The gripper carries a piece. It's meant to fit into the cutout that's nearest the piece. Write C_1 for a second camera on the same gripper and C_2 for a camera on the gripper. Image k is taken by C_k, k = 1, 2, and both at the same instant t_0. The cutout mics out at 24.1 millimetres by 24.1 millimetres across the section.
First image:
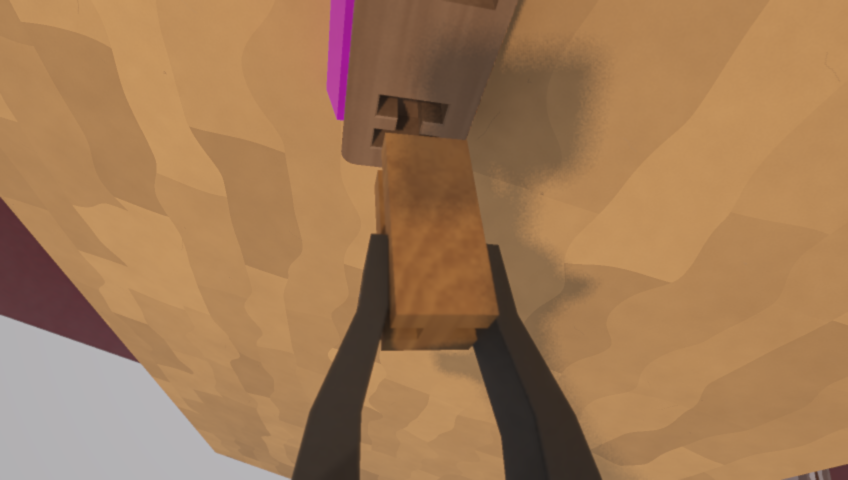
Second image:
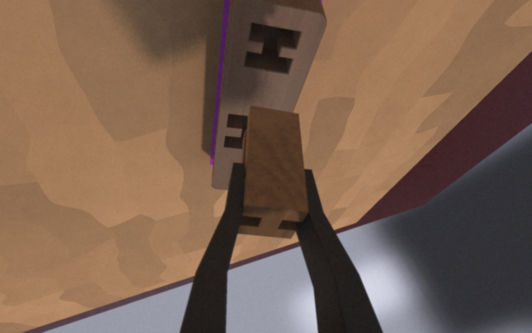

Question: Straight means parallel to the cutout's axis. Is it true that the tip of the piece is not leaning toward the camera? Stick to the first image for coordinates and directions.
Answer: No
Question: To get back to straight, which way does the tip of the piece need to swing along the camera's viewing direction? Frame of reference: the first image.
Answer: Away from the camera
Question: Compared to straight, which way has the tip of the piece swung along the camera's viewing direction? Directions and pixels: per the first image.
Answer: Toward the camera
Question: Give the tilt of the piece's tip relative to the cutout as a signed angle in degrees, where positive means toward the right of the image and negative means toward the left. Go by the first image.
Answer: -2.6°
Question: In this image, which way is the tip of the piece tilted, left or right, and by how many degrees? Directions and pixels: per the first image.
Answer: Left, 2.6 degrees
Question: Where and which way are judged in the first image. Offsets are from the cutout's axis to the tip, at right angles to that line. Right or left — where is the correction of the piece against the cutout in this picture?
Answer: Left
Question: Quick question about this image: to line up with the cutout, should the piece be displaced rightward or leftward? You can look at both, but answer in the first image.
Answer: It should be displaced leftward.
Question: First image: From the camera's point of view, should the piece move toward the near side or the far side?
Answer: Toward the far side.
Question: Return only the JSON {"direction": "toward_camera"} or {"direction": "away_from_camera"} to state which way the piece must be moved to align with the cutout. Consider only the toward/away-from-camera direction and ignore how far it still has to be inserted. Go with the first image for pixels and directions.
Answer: {"direction": "away_from_camera"}
